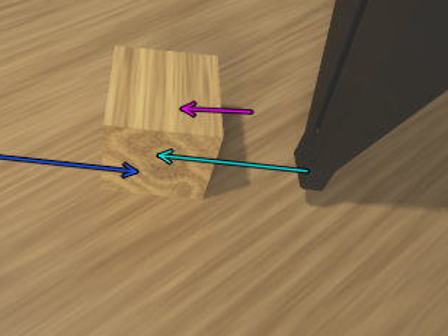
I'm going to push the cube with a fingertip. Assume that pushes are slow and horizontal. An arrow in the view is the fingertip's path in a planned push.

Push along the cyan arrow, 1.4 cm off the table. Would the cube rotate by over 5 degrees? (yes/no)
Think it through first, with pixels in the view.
The push goes from [307, 171] to [159, 155].
In the view, it goes mostly left.
The center of mass is at [158, 122]. Projected to the push's height, it's at [157, 129].
The push's line passes below the center of mass.
Pushing left, below the center of mass, turns it clockwise.
Answer: yes
